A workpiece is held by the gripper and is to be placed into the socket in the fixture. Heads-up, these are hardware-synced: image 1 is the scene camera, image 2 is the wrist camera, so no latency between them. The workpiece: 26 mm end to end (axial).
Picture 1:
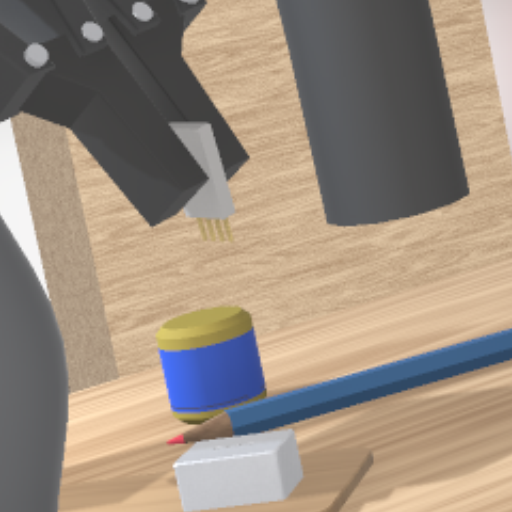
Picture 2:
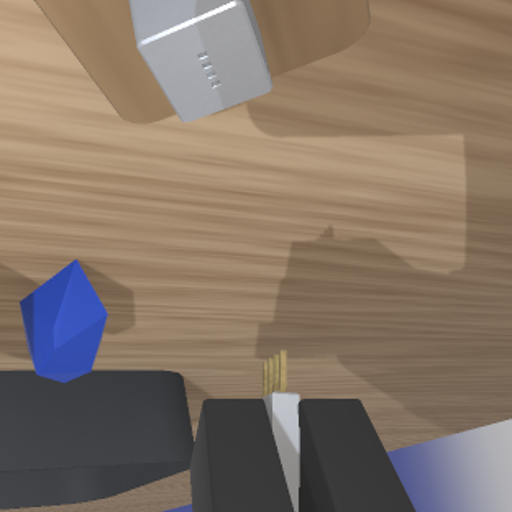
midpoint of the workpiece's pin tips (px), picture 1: [218, 240]
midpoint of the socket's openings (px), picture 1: [234, 446]
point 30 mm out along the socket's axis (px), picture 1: [204, 307]
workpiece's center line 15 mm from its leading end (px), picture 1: [199, 174]
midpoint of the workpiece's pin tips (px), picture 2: [274, 356]
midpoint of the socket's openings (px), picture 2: [209, 70]
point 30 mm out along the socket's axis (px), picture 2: [247, 254]
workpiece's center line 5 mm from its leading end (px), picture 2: [273, 392]
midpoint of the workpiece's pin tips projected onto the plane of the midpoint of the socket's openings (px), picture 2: [218, 92]
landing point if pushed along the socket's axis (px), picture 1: [261, 442]

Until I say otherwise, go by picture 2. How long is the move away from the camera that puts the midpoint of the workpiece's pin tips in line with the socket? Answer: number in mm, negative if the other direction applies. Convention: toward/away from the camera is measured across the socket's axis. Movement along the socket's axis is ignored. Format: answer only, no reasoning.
-6

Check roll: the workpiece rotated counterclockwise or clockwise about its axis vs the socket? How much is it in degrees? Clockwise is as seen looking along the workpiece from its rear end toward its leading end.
clockwise, 27°

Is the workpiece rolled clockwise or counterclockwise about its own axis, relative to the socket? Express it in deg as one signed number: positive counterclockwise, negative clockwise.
-27
